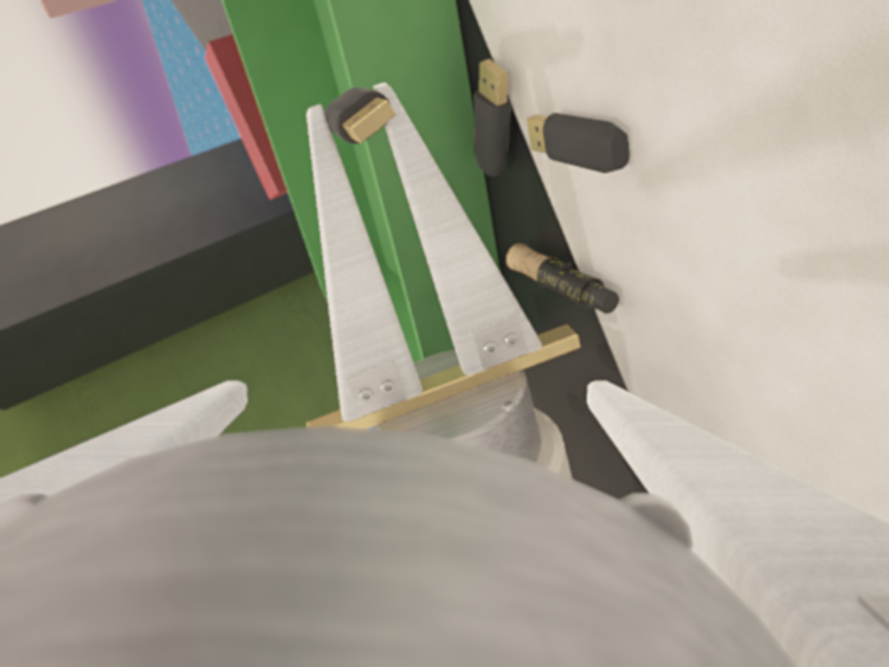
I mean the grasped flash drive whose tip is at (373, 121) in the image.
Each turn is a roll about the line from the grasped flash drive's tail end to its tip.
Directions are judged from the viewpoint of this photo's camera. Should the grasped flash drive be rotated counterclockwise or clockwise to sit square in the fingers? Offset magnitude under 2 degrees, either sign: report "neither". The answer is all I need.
Clockwise
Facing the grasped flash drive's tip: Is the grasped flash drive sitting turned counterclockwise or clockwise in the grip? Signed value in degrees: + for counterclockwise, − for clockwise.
18
